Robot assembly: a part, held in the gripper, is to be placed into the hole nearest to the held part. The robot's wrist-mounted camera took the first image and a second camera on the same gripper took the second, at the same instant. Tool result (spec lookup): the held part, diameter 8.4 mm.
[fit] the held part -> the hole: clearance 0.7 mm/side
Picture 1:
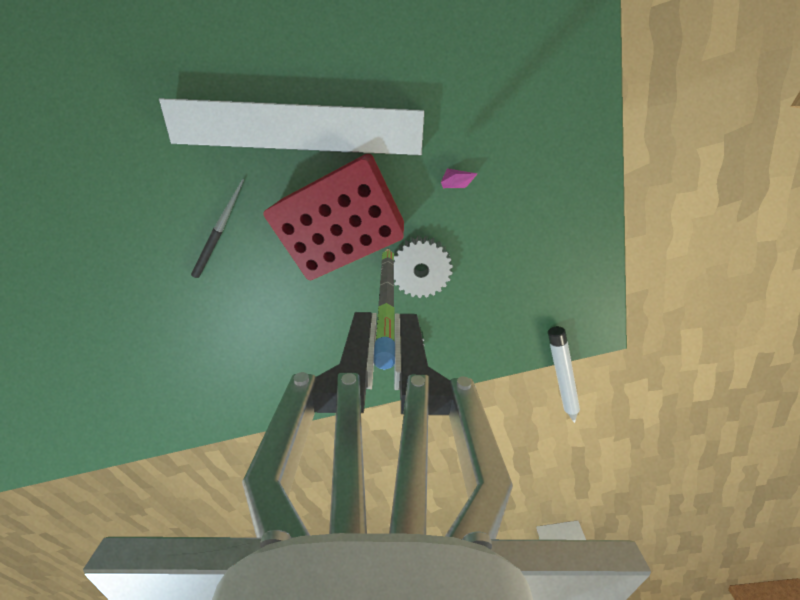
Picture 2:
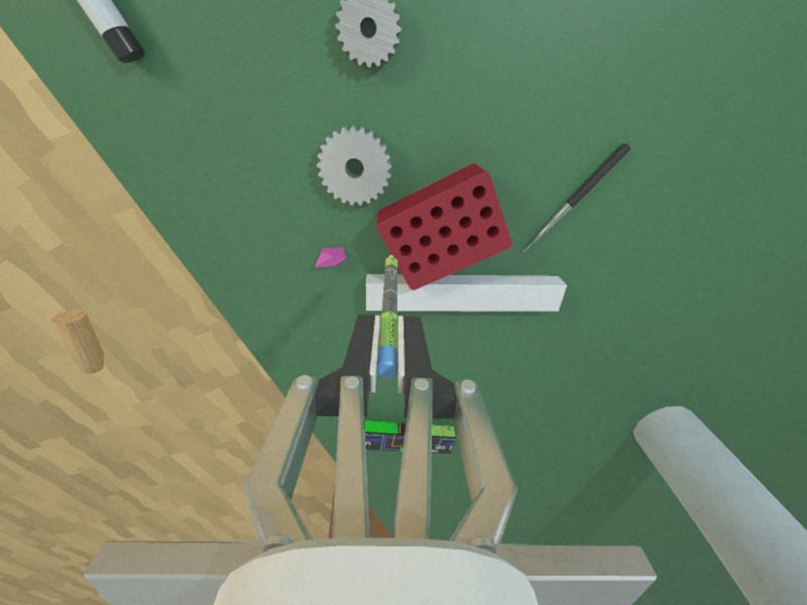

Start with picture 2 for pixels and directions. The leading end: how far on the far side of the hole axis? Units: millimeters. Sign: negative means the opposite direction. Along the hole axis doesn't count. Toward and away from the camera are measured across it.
0.8

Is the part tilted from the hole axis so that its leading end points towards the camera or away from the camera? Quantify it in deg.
away, 1 degree

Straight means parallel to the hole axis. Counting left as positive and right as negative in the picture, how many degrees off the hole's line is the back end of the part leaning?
2°

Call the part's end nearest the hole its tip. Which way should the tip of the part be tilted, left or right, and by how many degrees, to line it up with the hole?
Left, 2 degrees
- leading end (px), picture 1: (388, 249)
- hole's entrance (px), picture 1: (384, 231)
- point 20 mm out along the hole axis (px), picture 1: (383, 240)
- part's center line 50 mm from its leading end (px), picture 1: (386, 285)
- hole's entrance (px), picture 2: (396, 232)
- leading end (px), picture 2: (391, 255)
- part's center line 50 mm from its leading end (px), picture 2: (390, 292)
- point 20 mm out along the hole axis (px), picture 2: (397, 242)
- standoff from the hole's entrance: 39.8 mm
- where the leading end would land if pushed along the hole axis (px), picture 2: (390, 233)
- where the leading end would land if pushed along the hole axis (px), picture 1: (391, 229)
